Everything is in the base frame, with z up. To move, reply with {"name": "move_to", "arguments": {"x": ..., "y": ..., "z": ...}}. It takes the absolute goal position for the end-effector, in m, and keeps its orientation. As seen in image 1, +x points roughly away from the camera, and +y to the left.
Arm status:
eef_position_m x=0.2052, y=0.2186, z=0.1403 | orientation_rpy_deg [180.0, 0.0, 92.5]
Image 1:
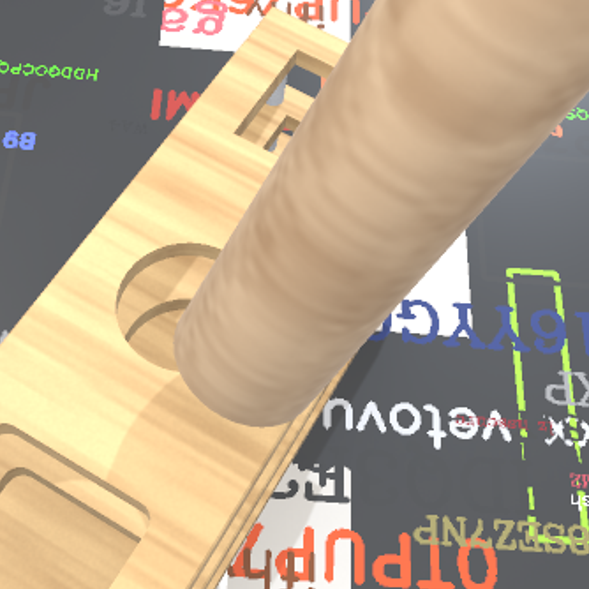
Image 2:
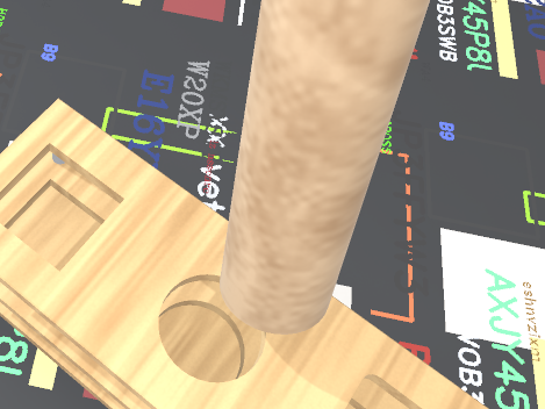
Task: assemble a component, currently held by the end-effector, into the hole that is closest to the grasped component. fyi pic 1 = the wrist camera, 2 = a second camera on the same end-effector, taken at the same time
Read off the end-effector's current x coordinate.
0.2052 m

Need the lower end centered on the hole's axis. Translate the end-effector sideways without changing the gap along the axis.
{"name": "move_to", "arguments": {"x": 0.2181, "y": 0.2290, "z": 0.1403}}

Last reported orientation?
[180.0, 0.0, 92.5]
